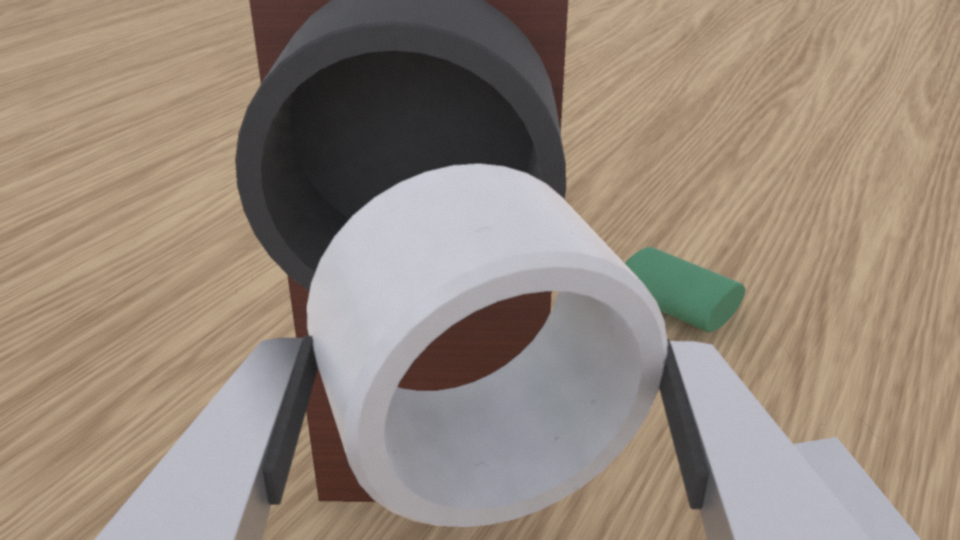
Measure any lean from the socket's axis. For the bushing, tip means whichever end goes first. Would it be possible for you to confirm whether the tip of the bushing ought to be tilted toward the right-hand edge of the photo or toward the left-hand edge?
It ought to be tilted toward the right-hand edge.
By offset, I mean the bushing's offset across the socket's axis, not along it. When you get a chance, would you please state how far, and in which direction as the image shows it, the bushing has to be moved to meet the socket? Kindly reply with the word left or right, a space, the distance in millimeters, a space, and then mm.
left 10 mm
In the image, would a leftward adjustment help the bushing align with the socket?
Yes
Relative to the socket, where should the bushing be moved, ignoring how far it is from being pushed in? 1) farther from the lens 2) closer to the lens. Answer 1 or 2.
2
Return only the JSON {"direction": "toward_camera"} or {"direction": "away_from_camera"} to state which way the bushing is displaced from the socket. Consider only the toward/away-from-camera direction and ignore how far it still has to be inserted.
{"direction": "away_from_camera"}
